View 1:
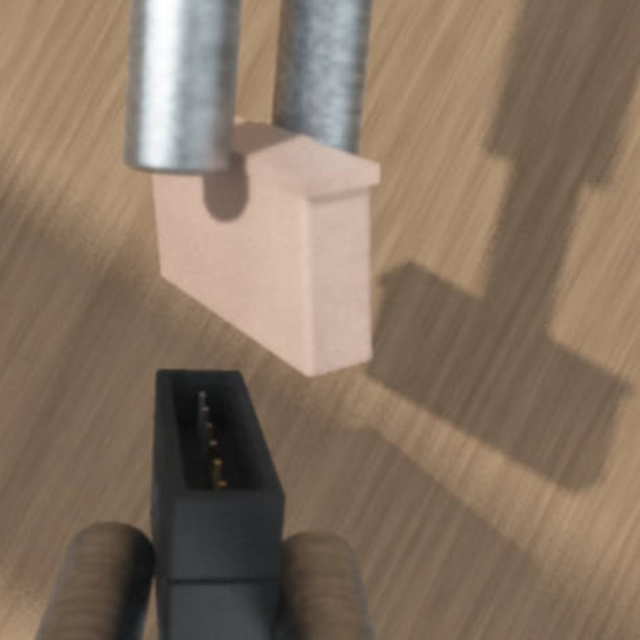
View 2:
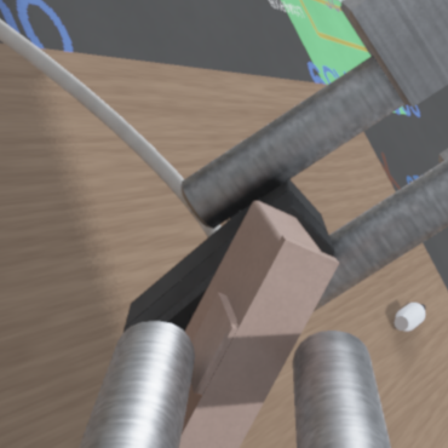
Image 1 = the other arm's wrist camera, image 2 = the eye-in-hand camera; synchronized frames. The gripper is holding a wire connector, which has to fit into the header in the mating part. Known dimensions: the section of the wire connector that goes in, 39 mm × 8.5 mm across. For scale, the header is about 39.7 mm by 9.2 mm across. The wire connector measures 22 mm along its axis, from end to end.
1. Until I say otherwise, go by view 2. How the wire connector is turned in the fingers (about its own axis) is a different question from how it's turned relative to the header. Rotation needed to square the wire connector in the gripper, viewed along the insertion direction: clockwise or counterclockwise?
Counterclockwise
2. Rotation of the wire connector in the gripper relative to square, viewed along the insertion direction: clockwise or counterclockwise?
Clockwise
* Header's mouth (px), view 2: (226, 303)
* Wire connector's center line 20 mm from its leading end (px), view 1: (246, 153)
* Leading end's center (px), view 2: (222, 310)
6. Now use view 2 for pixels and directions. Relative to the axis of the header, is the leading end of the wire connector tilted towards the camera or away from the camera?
Towards
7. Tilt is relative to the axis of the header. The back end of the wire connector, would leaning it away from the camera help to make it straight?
No
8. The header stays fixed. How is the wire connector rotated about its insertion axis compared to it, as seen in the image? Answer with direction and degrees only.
counterclockwise 21 degrees
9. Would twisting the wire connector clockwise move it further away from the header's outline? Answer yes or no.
No
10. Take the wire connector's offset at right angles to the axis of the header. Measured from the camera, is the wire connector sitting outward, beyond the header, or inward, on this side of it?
Inward
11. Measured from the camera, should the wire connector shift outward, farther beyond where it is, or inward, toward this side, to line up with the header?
Outward
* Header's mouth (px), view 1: (211, 423)
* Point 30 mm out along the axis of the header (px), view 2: (226, 378)
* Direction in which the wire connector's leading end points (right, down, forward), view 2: [-0.25, -0.25, 0.93]
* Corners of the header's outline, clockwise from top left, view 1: (168, 372), (230, 373), (268, 490), (186, 490)
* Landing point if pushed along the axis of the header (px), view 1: (247, 432)
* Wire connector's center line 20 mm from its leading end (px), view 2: (245, 366)
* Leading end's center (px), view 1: (255, 313)
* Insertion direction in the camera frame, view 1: [-0.07, 0.96, 0.26]
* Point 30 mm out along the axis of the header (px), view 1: (225, 192)
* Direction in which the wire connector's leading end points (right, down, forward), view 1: [0.04, 0.92, 0.38]
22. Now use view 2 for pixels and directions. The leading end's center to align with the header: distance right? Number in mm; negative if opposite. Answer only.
0.6
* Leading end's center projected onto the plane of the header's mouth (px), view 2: (222, 277)
